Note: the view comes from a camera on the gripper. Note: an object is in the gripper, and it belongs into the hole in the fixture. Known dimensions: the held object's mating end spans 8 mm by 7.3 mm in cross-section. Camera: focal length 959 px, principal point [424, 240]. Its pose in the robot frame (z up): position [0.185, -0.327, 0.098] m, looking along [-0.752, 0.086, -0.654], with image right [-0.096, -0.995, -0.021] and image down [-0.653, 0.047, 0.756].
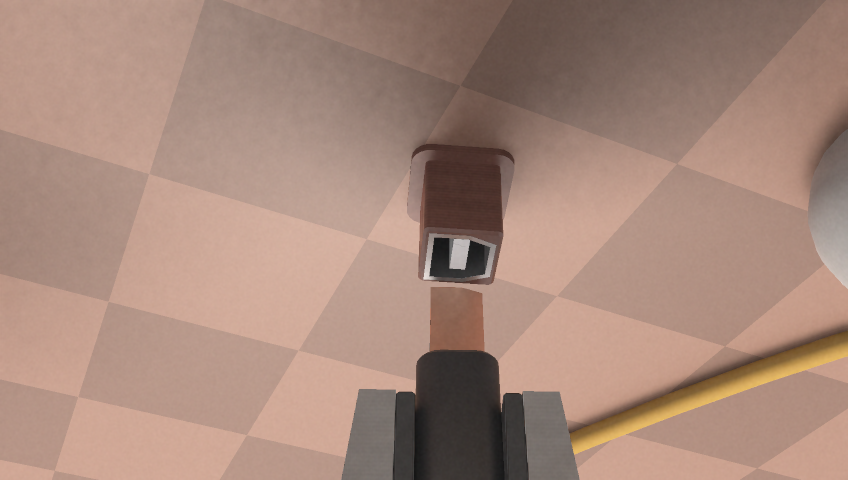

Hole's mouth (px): [459, 258]
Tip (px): [455, 304]
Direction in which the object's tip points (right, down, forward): [0.01, -0.73, 0.68]
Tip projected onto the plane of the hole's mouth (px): [455, 297]
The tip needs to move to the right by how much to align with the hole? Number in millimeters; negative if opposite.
0.6
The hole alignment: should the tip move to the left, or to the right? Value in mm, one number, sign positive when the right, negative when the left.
0.6
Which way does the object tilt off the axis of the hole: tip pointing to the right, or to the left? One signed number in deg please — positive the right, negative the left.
-1
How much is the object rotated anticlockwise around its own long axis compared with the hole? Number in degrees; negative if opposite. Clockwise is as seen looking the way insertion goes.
4
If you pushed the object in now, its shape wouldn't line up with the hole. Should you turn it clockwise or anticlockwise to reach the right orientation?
Turn it clockwise.
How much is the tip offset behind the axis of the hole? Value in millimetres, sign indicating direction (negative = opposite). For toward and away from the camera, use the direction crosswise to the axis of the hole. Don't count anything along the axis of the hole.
8.7
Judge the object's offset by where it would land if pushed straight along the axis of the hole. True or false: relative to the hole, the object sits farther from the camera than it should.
True
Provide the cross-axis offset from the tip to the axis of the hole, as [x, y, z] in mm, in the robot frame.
[8.7, -1.2, 0.0]
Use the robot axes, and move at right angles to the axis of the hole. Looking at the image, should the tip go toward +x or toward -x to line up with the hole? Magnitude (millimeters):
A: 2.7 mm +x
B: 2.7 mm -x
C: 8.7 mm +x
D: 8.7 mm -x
C
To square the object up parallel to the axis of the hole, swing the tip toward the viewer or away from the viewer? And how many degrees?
2° toward
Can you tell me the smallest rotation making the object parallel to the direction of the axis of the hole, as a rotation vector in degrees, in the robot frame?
[-1, -2, 0]
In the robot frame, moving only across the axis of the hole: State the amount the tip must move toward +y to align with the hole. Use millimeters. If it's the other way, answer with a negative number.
-1.2
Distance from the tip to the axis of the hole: 8.8 mm
